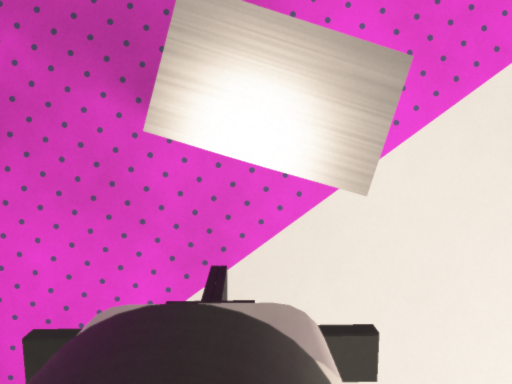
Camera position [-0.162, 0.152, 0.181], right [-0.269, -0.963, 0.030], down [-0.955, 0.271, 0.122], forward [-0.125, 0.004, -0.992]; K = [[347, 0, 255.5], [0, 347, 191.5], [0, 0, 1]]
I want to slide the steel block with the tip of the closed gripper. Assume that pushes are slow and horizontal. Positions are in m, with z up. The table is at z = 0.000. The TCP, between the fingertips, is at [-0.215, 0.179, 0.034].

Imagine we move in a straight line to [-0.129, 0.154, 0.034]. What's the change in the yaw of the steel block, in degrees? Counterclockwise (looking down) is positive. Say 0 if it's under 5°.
-41

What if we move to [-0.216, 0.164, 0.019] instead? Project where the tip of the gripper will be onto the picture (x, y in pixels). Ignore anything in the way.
[252, 263]

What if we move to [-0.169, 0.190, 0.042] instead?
[160, 191]

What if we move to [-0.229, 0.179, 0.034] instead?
[228, 311]

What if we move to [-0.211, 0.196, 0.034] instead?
[178, 283]
